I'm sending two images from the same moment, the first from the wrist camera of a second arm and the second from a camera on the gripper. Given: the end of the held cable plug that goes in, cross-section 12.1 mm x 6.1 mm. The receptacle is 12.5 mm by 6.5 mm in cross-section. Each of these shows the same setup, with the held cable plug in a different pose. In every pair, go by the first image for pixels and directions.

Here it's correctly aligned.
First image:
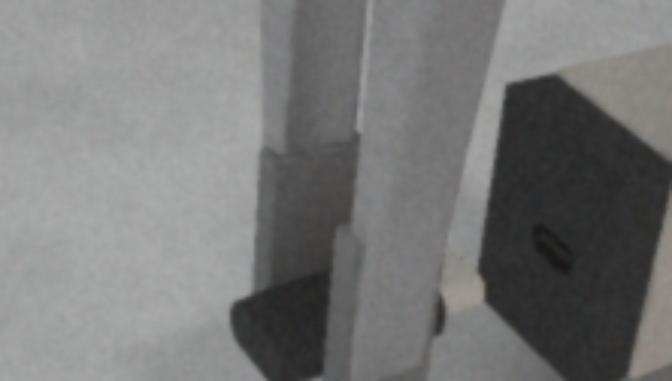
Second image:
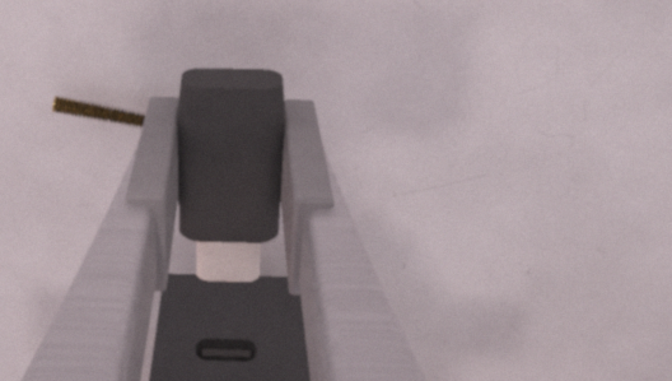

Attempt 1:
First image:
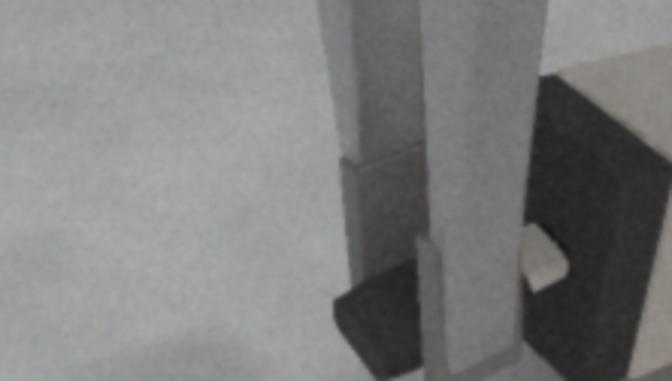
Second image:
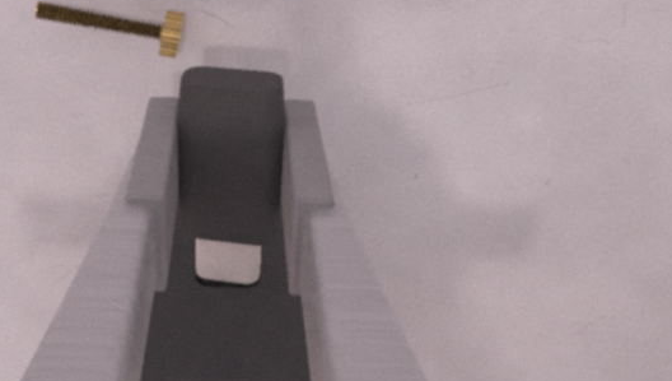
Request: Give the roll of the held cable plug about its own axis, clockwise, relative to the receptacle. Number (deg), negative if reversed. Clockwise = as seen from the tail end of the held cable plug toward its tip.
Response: 9

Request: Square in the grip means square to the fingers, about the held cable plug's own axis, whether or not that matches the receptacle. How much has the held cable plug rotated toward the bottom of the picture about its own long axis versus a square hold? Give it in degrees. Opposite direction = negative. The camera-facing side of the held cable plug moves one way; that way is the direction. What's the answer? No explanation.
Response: 9

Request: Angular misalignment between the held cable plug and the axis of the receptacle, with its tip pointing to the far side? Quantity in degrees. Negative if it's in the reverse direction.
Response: -7

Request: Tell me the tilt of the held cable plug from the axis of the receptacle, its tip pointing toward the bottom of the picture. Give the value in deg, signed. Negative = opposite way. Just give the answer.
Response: -7

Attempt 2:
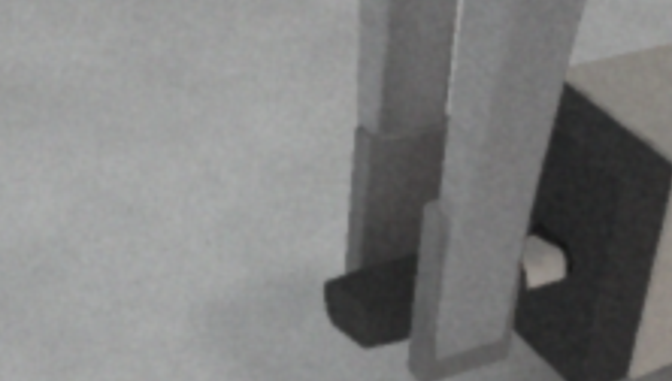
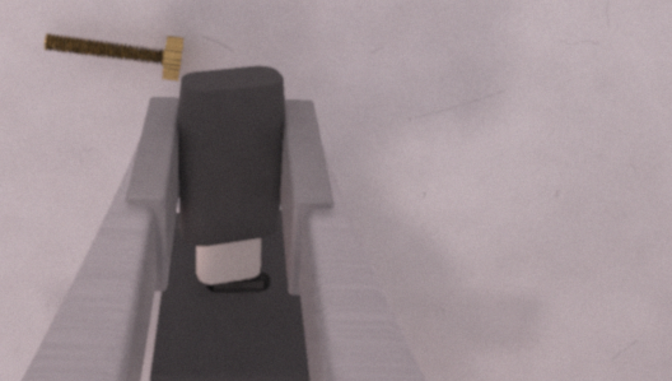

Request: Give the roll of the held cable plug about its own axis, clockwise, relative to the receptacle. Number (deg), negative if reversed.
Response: -17

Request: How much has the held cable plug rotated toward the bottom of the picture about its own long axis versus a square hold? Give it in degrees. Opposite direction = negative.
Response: -17

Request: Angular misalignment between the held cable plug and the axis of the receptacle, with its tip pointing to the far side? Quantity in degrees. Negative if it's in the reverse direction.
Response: -4

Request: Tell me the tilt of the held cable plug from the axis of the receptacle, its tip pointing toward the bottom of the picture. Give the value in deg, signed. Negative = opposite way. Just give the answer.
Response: 2

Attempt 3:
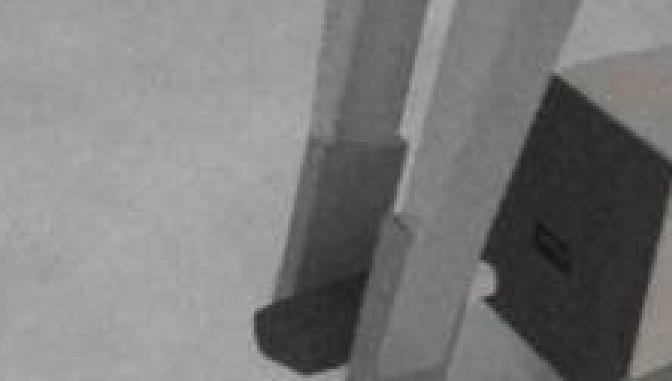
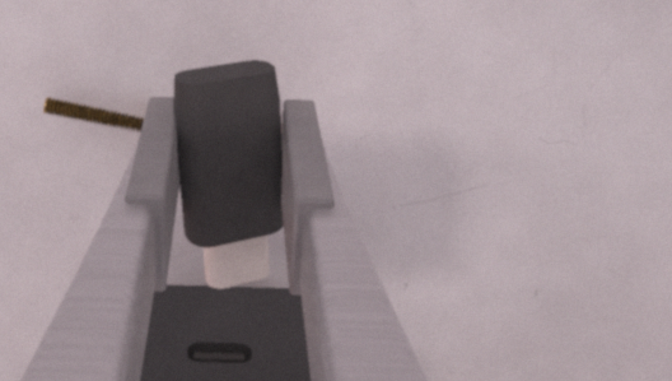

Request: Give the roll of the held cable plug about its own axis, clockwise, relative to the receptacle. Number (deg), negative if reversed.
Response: -19

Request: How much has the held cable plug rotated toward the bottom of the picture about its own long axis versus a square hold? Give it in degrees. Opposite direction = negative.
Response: -19

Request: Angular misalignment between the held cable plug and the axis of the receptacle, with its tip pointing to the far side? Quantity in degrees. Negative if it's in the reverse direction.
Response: 5

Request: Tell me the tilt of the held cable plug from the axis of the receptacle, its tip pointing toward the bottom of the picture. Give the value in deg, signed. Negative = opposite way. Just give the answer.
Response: -1

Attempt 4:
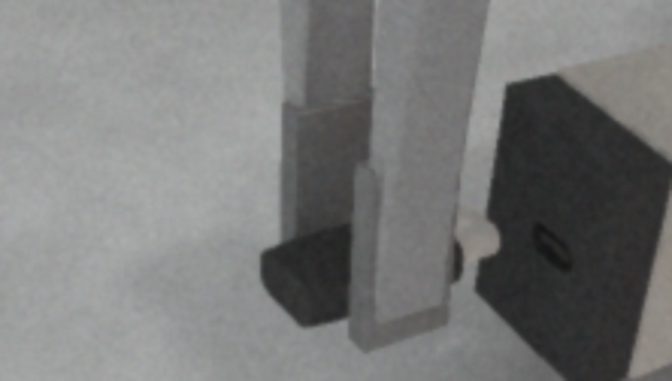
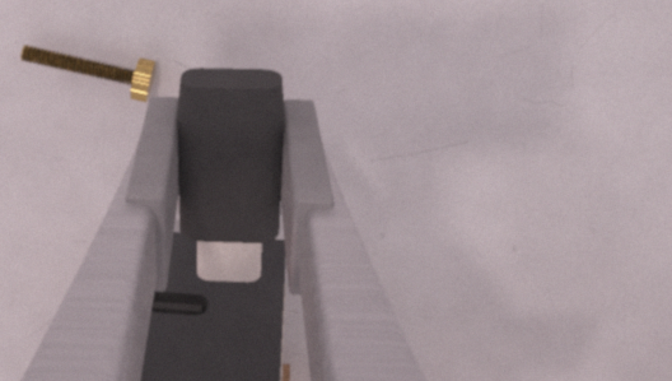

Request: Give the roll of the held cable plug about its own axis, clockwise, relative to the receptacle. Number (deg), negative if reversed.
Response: -3

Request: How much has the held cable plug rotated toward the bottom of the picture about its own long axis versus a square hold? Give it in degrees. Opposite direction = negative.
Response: 1

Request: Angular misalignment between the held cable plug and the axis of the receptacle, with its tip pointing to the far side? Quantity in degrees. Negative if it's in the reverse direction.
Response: 0

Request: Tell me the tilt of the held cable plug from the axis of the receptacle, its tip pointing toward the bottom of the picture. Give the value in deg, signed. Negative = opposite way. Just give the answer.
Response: 0

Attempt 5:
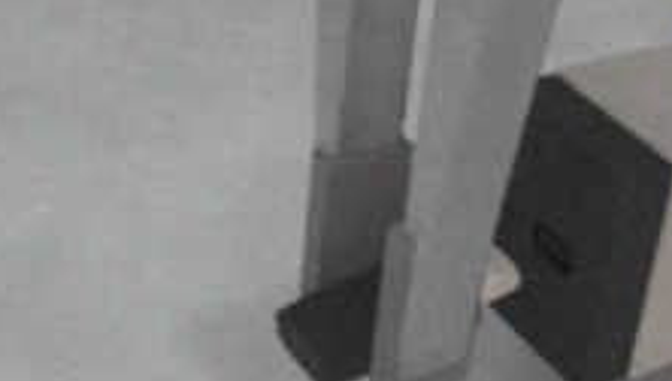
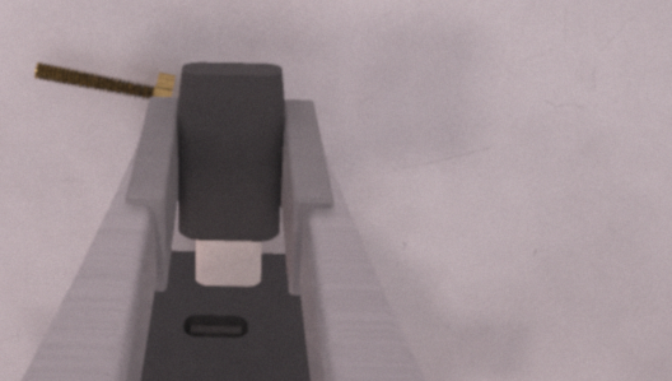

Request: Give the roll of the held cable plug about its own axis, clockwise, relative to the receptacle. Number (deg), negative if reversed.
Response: 0

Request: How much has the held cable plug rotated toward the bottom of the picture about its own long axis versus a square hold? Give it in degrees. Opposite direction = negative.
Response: 0

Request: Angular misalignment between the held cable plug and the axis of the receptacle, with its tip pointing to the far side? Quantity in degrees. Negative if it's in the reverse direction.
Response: -5

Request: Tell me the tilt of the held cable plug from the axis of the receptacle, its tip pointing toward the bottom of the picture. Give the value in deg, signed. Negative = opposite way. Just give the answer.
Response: -5
